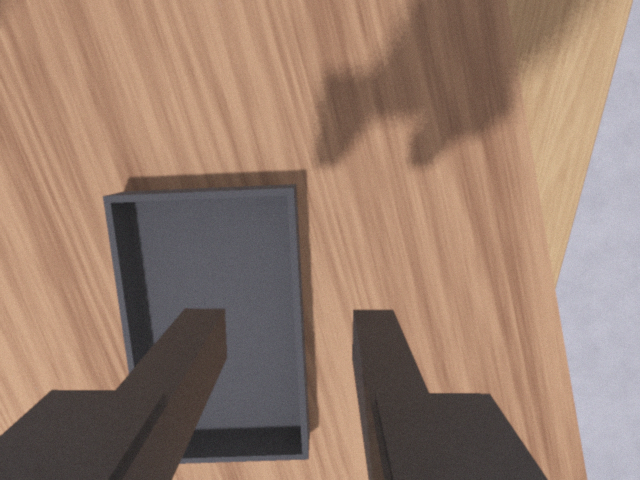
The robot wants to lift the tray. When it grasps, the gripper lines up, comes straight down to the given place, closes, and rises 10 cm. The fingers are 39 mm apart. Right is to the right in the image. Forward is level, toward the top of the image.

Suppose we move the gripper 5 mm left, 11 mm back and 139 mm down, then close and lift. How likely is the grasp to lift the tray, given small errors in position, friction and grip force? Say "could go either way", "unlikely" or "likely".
likely
